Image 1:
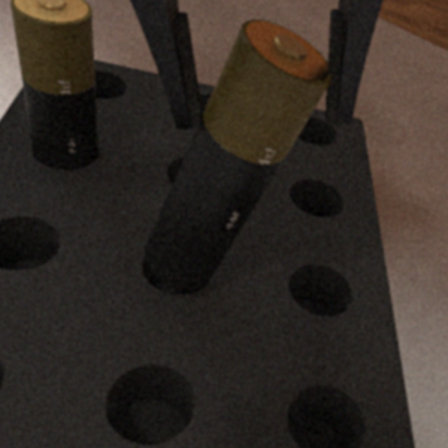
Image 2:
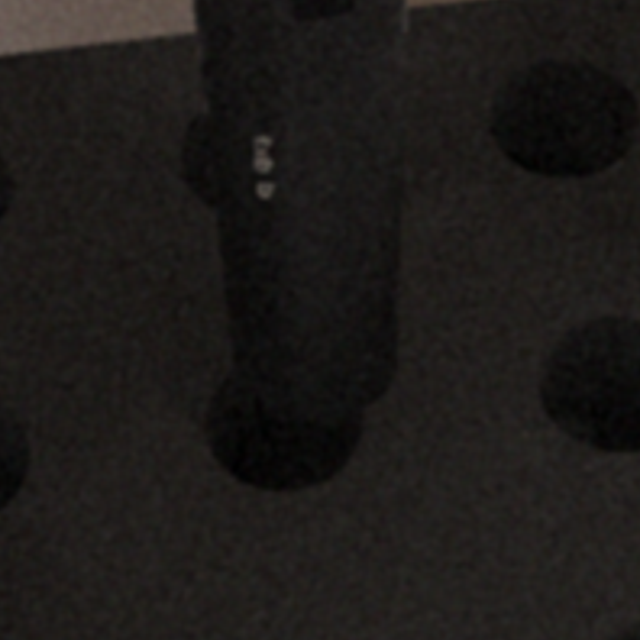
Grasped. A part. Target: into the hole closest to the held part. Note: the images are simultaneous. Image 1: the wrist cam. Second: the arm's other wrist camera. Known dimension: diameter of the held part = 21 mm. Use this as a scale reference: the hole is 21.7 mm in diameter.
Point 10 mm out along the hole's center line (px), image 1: (181, 245)
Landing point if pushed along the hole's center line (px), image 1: (178, 278)
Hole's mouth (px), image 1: (178, 267)
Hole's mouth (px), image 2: (284, 422)
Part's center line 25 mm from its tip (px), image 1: (210, 201)
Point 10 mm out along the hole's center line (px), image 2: (281, 367)
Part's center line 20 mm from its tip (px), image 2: (308, 207)
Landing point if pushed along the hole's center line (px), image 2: (315, 415)
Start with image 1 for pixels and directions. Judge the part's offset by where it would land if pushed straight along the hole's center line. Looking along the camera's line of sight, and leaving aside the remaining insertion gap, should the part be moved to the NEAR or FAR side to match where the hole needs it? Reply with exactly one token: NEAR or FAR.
FAR
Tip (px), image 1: (180, 260)
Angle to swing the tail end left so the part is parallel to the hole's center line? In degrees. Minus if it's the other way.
14
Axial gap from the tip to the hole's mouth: 8 mm
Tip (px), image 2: (315, 370)
